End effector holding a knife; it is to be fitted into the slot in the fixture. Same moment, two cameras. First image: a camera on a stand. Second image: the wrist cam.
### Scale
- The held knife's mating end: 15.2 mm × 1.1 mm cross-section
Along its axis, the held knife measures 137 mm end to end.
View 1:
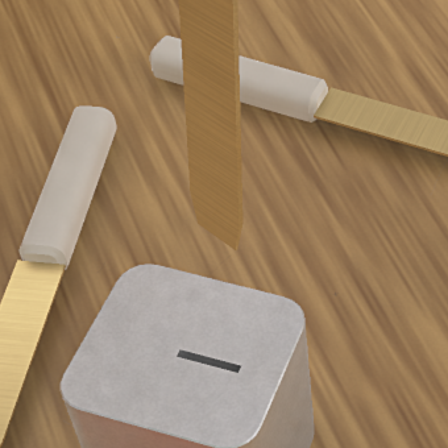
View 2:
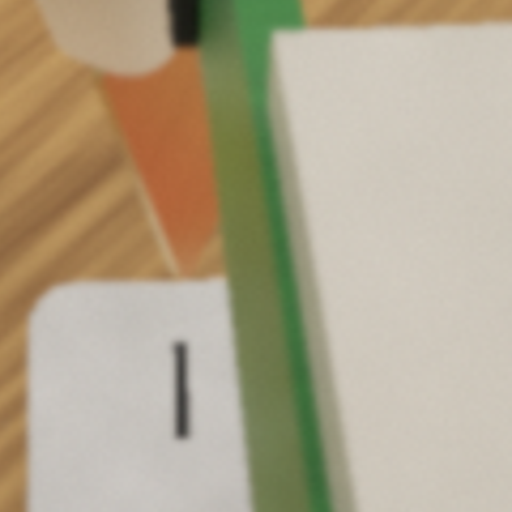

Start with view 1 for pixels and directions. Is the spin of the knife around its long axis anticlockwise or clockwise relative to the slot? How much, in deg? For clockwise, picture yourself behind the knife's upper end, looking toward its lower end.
clockwise, 26 degrees

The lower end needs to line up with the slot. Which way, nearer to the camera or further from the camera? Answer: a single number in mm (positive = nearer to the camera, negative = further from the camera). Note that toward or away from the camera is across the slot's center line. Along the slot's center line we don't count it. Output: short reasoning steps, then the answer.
View 1: lower end at [217, 236], slot at [209, 361]
View 2: lower end at [205, 240], slot at [181, 390]
Let g be the gap along the axis, d the offset away from view 1's camera, and s the offset to the right in view 1
s ≈ 6.9 mm
In view 1 it looks 25.4 mm out along the axis: 0.57 g + 0.82 d - 0.02 s = 25.4
In view 2 it looks 20.5 mm out along the axis: 0.25 g - 0.69 d + 0.68 s = 20.5
Solving: g = 51.1 mm, d = -4.4 mm
=> -4.4

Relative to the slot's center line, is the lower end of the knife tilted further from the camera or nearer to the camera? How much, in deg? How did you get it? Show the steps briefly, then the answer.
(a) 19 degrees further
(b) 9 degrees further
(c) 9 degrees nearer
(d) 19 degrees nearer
If it were straight, the knife would be seen about 40° from end-on
It's seen about 49° from end-on
Its upper end leans 49 - 40 = 9° further from the camera, so its lower end points nearer to the camera
=> c

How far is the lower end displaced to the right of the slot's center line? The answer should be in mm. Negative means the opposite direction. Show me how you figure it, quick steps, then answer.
Lower end at [217, 236], slot at [209, 361]
Gap along the axis ≈ 51.3 mm
Pushed straight in, it lands at [239, 370]
Its miss has a component of 28.4 px to the right
Scale that way ≈ 4.14 px/mm
Offset = 28.4 / 4.14 = 6.9 mm
=> 6.9

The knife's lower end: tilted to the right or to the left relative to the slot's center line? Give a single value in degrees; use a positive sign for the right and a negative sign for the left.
-5
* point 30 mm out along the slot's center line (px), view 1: [194, 287]
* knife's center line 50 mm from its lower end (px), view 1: [208, 31]
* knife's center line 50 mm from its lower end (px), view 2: [157, 96]
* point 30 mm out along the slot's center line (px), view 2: [194, 340]
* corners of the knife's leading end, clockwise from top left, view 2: [221, 201], [225, 203], [189, 280], [185, 279]
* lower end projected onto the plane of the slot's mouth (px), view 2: [182, 341]

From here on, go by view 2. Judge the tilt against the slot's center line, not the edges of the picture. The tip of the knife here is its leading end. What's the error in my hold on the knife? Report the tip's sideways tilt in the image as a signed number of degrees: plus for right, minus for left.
10°

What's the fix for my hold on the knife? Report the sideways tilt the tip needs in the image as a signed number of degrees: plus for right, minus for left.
-10°
